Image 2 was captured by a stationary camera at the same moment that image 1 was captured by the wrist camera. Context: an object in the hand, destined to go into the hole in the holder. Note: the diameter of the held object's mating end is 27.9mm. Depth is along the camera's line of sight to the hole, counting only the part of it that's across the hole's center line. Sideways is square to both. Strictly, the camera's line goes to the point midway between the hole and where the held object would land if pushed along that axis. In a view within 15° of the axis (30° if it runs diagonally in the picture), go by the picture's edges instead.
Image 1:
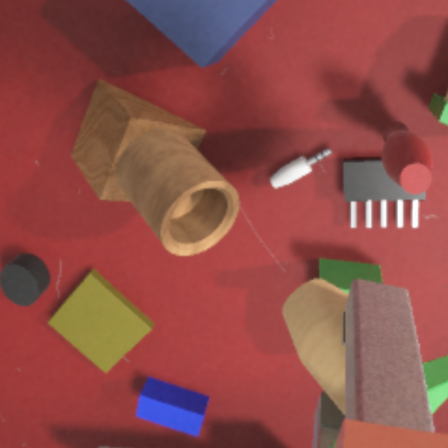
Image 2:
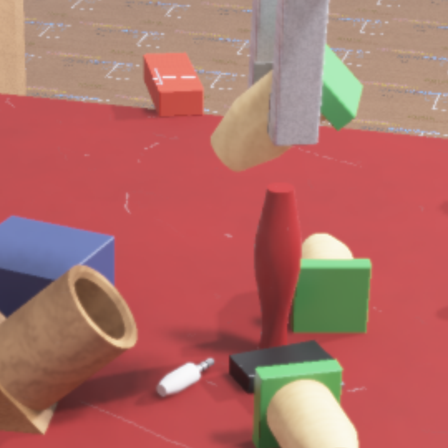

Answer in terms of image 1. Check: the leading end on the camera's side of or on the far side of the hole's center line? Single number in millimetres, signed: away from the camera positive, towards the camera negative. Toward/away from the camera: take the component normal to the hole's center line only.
-22.8
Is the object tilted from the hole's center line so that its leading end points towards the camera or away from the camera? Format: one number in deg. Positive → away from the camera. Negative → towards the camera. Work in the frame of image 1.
0
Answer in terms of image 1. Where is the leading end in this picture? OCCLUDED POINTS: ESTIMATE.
[304, 299]
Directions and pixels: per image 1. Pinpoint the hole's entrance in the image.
[201, 219]
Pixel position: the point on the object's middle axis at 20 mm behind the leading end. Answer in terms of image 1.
[341, 341]
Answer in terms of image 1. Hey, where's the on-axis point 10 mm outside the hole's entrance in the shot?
[212, 232]
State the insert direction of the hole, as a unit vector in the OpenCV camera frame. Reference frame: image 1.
[-0.62, -0.63, 0.46]
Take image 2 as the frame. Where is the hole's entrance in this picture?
[103, 306]
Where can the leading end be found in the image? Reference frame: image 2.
[226, 153]
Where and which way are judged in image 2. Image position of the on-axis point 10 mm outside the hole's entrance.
[121, 292]
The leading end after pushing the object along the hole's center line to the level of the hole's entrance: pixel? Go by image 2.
[88, 260]
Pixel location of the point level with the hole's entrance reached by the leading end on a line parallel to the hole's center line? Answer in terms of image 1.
[192, 178]
